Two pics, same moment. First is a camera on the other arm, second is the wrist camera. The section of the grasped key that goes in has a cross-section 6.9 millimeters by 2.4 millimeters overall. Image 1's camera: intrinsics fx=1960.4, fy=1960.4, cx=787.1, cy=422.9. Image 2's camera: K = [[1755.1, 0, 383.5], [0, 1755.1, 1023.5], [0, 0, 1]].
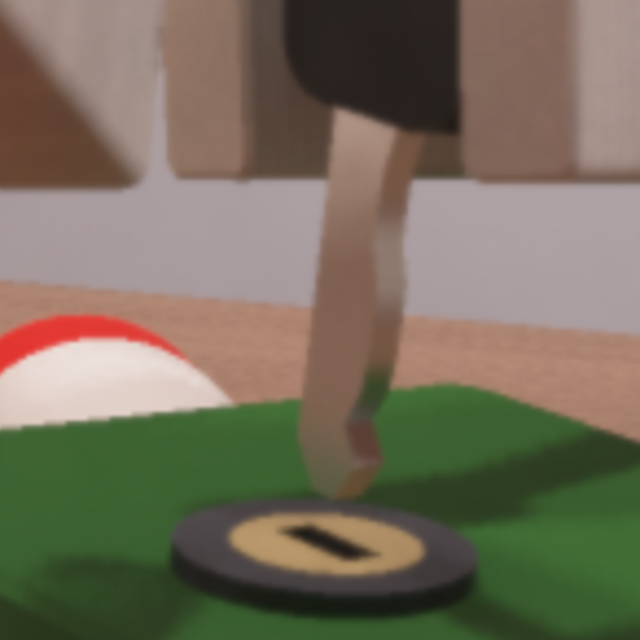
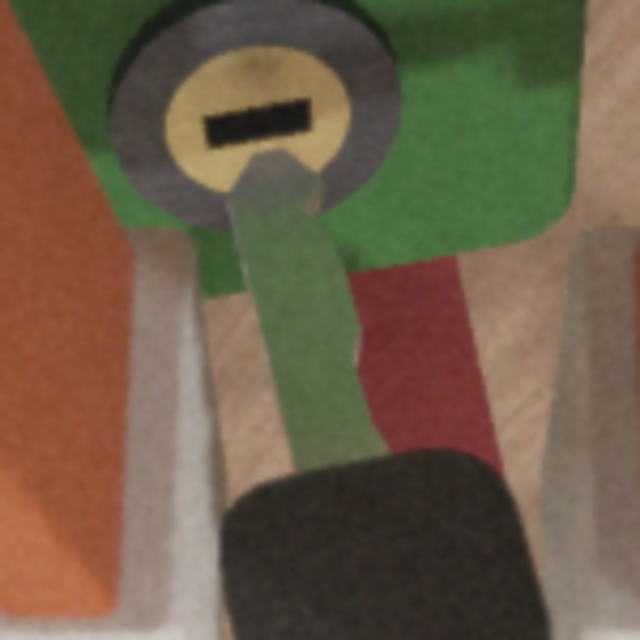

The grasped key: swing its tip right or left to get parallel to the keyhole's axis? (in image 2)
Right
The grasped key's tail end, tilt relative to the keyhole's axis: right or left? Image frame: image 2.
Right
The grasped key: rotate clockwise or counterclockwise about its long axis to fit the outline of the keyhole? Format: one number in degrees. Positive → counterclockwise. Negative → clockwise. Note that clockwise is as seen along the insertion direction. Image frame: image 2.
3
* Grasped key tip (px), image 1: (337, 492)
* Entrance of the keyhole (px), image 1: (327, 543)
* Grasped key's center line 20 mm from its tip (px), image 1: (373, 204)
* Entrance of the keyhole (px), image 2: (258, 123)
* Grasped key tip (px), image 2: (269, 163)
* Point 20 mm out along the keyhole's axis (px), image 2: (302, 361)
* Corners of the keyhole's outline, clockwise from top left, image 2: (200, 115), (310, 95), (314, 131), (207, 150)
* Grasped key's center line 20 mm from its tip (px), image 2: (331, 404)
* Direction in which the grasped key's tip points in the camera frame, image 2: [-0.22, -0.93, 0.28]
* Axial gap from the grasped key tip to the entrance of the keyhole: 3.7 mm
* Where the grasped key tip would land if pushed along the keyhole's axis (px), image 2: (261, 121)
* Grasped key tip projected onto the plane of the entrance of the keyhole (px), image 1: (332, 543)
